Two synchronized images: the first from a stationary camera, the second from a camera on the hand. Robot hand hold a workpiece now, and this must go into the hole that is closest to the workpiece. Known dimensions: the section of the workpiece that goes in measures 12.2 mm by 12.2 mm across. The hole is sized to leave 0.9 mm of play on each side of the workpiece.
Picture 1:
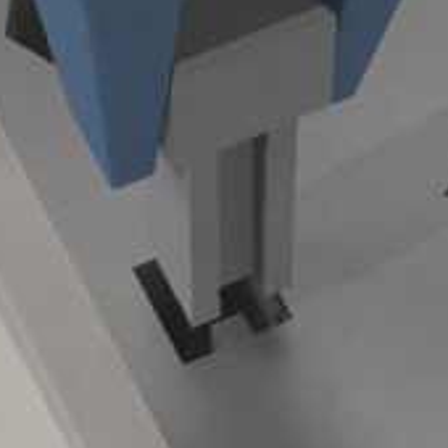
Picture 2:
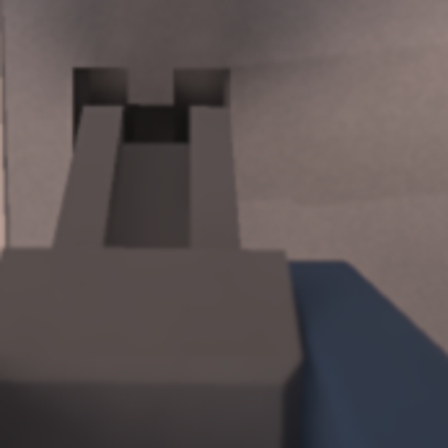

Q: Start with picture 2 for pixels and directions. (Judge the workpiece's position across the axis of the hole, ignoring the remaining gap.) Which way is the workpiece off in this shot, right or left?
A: It's off to the right.
